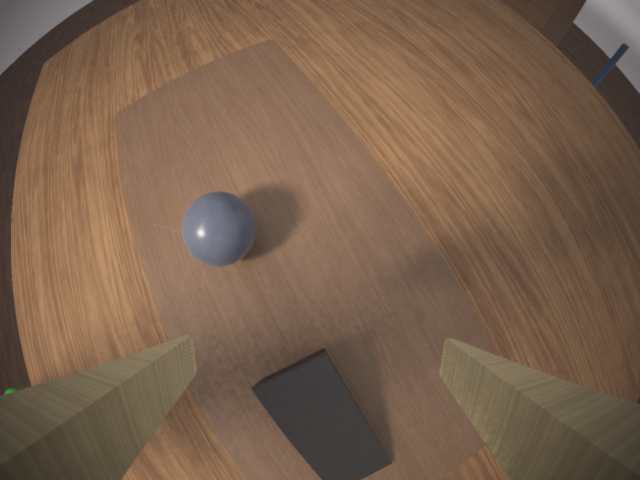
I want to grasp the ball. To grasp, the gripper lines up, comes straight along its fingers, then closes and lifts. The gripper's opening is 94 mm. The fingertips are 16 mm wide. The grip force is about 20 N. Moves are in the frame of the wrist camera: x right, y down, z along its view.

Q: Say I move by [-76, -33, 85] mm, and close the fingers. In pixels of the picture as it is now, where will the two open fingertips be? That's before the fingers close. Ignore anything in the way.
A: [148, 254] and [274, 258]

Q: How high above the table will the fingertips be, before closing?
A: 43 mm

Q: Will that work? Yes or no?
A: No

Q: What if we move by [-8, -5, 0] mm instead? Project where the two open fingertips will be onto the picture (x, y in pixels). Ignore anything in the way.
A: [175, 339] and [425, 345]

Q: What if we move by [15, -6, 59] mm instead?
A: [261, 307] and [426, 306]

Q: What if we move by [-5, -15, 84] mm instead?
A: [239, 283] and [384, 285]

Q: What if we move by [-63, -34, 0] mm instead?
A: [74, 260] and [270, 270]
